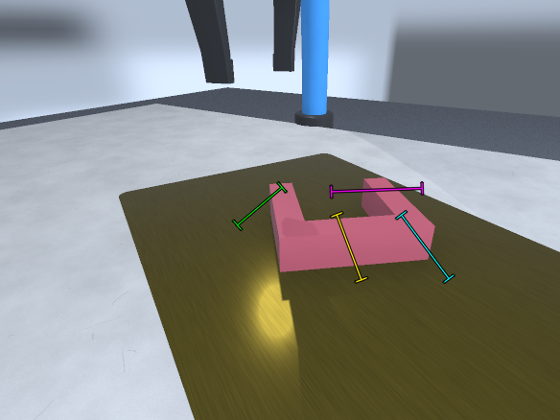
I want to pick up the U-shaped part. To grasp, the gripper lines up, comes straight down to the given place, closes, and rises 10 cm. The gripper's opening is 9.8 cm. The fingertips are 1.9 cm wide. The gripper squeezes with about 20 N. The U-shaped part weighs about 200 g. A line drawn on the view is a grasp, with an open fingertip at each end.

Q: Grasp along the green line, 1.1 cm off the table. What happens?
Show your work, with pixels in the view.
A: Open fingertips: [237, 225] and [282, 187]
Way in: clear.
The fingers overlap it by 2.1 cm from their tips.
They meet a corner or a slope.
That's too steep for friction to hold.
Answer: It slips out as the fingers close.
